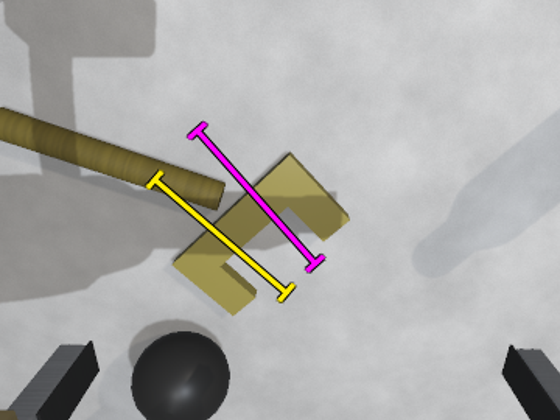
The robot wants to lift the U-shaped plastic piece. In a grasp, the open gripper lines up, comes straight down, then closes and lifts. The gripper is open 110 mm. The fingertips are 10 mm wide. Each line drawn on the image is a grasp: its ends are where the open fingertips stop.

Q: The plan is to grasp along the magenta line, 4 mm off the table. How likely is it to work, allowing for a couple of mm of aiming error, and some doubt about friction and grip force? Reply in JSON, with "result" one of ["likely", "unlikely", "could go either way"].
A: {"result": "likely"}
